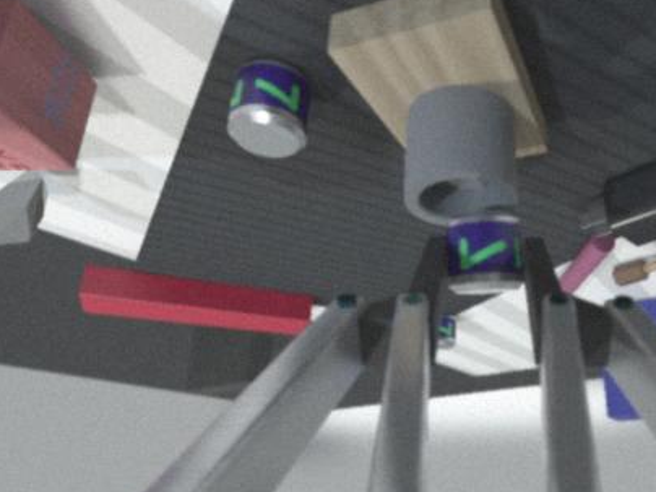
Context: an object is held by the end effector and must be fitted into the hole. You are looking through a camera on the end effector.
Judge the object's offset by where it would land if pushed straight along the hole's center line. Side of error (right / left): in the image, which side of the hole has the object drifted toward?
Right

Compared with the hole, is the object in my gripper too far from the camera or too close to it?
It's too far from the camera.

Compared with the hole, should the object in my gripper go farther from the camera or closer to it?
It should go closer to the camera.

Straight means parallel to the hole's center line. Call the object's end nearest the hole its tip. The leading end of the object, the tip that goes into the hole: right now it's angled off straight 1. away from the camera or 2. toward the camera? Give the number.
2

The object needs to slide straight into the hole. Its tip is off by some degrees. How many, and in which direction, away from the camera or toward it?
16.2 degrees, toward the camera.
